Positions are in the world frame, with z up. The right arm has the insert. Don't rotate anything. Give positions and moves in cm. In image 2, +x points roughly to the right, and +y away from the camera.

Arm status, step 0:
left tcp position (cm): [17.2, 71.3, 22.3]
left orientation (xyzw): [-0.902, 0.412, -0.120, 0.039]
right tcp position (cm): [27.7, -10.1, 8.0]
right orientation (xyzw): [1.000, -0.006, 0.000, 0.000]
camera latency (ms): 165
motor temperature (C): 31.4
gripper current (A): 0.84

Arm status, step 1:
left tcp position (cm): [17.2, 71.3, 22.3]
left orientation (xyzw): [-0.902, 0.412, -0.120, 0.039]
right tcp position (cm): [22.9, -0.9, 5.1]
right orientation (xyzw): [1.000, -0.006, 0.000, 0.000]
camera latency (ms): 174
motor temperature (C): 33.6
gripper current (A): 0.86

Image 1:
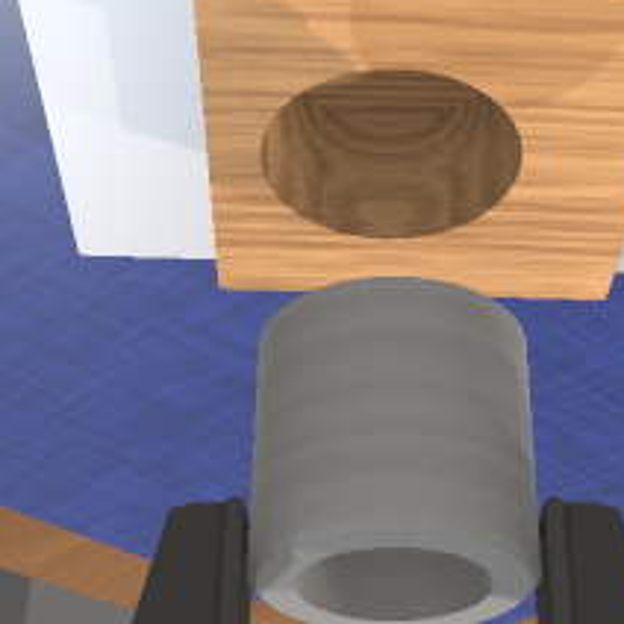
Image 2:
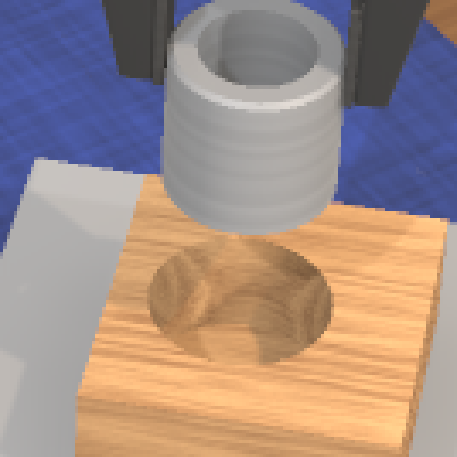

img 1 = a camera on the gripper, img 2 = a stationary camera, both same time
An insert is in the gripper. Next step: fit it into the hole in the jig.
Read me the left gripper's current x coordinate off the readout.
17.2 cm
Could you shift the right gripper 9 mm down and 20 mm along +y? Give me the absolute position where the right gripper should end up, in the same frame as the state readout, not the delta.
[22.9, 1.1, 4.2]
